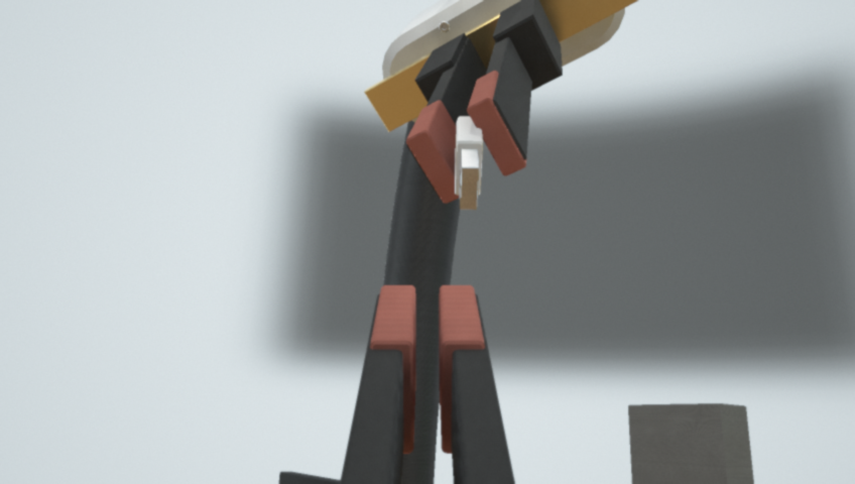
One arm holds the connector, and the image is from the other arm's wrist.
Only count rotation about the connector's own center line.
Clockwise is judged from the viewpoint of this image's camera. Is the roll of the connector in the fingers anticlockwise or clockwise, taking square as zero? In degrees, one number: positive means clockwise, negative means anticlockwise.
32
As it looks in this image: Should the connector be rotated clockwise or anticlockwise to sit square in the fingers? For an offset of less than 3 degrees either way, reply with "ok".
Anticlockwise
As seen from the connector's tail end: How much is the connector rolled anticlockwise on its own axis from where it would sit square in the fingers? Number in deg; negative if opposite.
32
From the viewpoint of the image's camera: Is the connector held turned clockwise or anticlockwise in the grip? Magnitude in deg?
Clockwise, 32 degrees
